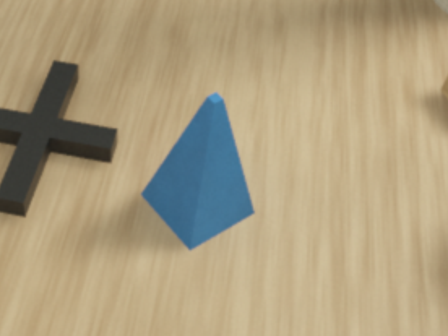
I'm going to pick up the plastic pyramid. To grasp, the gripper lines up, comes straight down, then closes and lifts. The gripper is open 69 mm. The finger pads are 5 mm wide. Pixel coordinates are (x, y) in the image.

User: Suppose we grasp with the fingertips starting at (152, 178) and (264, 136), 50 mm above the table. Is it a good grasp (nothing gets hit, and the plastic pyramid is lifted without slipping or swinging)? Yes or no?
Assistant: Yes
